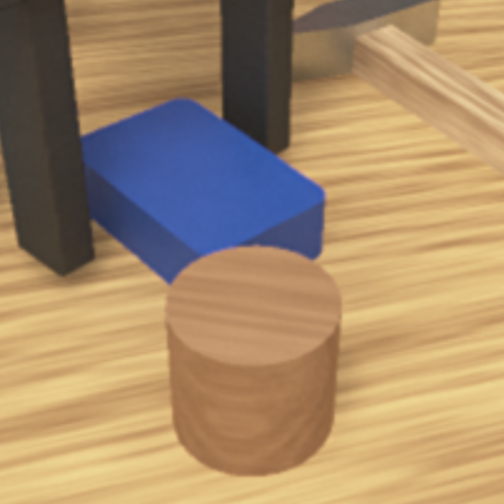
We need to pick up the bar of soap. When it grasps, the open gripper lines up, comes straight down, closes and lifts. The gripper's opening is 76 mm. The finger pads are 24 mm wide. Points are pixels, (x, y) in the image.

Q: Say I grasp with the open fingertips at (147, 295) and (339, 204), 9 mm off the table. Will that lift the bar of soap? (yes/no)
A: yes
